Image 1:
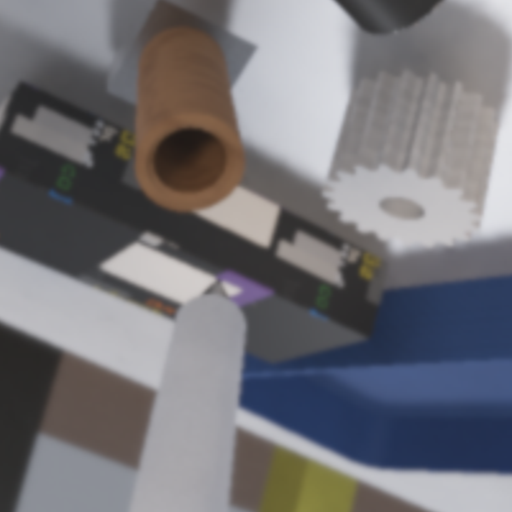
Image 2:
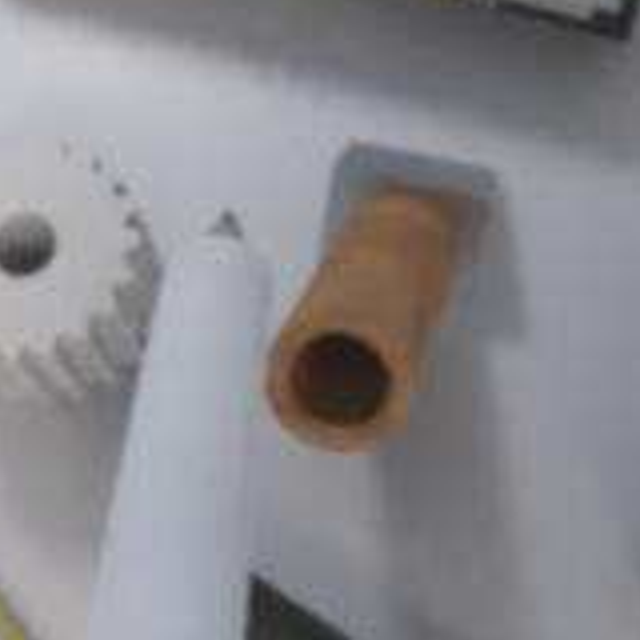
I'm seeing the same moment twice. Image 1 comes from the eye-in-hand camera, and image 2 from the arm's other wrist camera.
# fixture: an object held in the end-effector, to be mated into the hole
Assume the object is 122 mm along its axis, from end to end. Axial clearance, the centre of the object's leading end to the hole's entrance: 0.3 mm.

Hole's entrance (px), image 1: (190, 163)
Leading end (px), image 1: (218, 281)
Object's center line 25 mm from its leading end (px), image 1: (207, 343)
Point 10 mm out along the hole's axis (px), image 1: (192, 190)
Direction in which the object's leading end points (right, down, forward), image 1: [-0.04, -0.54, 0.84]
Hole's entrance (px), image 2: (336, 384)
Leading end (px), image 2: (229, 214)
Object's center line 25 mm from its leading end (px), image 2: (213, 312)
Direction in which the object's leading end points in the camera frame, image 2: [-0.04, -0.54, 0.84]
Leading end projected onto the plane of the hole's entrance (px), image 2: (229, 214)
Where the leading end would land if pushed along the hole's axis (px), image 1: (218, 281)
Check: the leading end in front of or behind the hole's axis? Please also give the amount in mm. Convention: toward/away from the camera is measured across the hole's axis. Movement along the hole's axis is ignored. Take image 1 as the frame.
Behind, 24.4 mm
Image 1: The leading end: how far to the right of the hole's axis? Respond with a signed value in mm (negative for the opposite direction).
+2.6
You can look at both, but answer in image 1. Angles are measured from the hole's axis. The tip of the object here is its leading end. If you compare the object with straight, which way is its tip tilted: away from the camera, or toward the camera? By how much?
Away from the camera, 10 degrees
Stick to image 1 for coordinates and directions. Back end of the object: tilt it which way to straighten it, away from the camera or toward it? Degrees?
Away from the camera, 10°
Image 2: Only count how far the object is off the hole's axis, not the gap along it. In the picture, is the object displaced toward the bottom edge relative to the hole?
No
